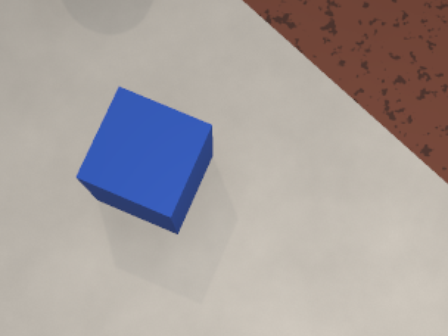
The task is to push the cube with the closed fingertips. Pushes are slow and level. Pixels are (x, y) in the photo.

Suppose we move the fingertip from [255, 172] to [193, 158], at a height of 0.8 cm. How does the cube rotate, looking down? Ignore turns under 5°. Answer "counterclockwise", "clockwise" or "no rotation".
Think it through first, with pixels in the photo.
In the photo, it goes mostly left.
The center of mass is at [150, 165]. Projected to the push's height, it's at [154, 175].
The push's line passes above the center of mass.
Pushing left, above the center of mass, turns it counterclockwise.
Answer: counterclockwise
